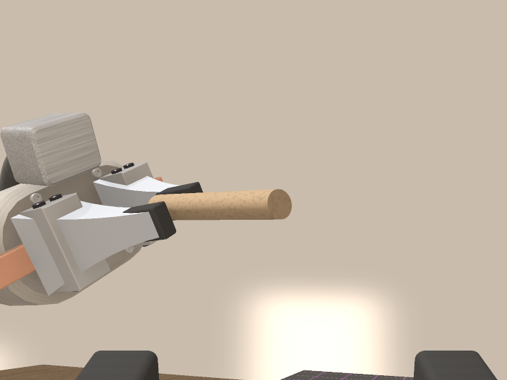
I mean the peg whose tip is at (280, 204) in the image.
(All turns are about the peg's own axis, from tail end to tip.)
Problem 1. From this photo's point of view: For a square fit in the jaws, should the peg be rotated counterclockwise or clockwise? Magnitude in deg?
Counterclockwise, 28 degrees
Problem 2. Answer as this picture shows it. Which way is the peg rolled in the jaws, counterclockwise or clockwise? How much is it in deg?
Clockwise, 28 degrees
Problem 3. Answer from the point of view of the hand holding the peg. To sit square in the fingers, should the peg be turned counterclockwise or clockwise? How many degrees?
Clockwise, 28 degrees
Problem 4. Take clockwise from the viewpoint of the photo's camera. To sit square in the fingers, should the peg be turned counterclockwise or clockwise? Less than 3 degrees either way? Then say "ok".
Counterclockwise
